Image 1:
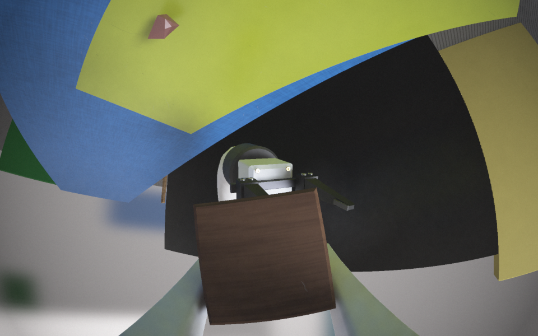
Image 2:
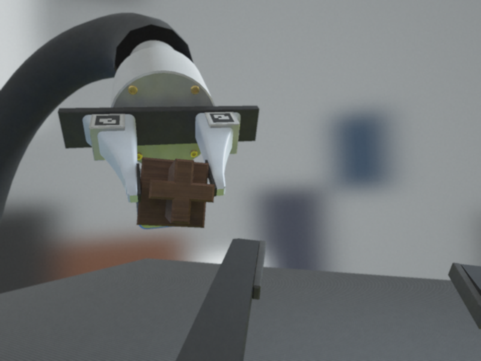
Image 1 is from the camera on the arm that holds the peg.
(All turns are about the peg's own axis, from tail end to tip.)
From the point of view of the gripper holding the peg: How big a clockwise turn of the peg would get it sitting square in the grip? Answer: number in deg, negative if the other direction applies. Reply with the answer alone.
8

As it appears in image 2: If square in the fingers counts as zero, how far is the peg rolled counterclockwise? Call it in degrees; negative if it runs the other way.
-8

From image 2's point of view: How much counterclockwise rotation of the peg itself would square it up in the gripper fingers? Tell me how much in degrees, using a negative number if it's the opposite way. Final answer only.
8
